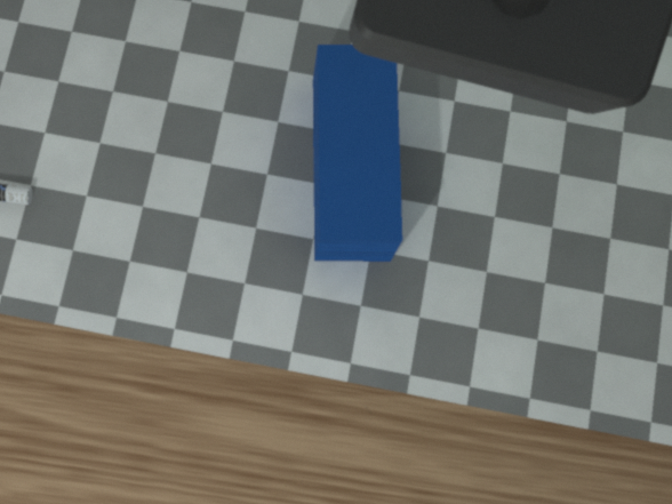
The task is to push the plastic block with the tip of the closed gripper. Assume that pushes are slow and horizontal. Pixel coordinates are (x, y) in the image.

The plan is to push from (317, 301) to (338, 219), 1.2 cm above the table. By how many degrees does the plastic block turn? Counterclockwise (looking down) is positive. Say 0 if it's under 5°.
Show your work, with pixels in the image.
In the image, it goes mostly up.
The center of mass is at (354, 154). Projected to the push's height, it's at (352, 161).
The push's line passes through the center of mass.
Pushing up, through the center of mass, slides it with almost no turn.
Answer: 0
